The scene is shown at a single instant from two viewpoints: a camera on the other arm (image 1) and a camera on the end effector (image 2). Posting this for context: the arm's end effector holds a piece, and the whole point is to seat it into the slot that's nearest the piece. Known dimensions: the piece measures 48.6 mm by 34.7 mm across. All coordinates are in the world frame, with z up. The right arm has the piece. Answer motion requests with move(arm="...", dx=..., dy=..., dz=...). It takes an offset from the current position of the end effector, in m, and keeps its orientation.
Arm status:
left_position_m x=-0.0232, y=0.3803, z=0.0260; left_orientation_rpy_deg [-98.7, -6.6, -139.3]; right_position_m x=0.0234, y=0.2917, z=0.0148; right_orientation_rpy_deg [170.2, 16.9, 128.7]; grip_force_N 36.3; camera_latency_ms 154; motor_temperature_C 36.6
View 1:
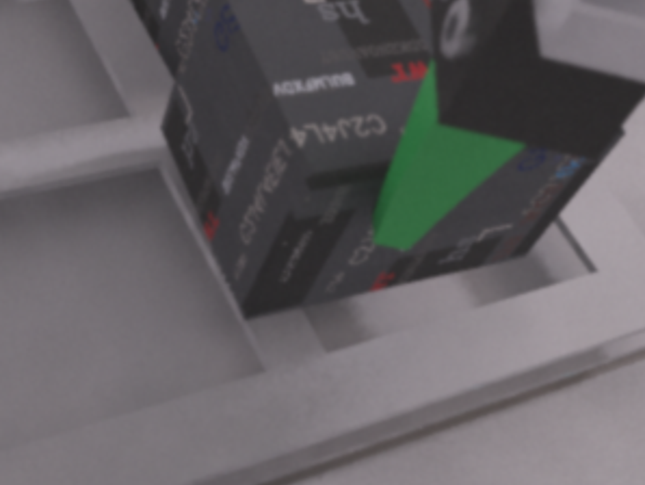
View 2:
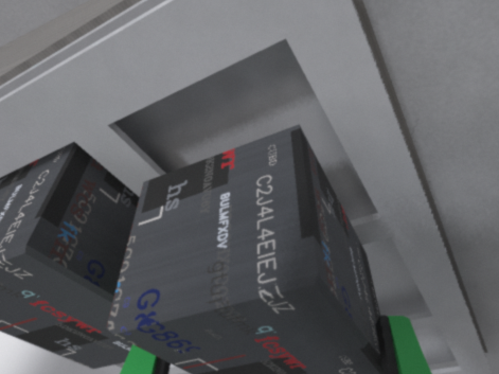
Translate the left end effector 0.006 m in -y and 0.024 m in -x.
move(arm="left", dx=-0.0240, dy=-0.0060, dz=0.0000)
